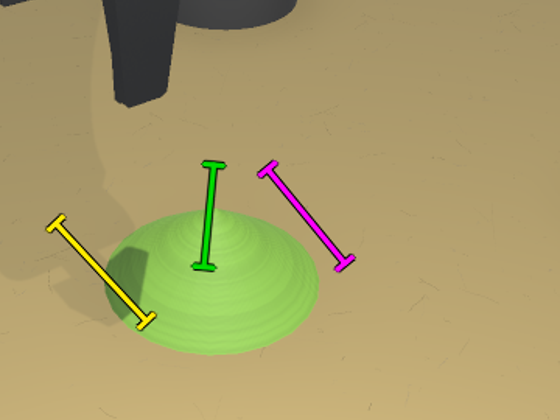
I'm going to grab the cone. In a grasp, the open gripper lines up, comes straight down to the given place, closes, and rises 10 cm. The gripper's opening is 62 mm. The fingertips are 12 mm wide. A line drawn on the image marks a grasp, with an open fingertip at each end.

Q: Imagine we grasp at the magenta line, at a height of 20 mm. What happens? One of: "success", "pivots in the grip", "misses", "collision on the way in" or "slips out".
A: misses
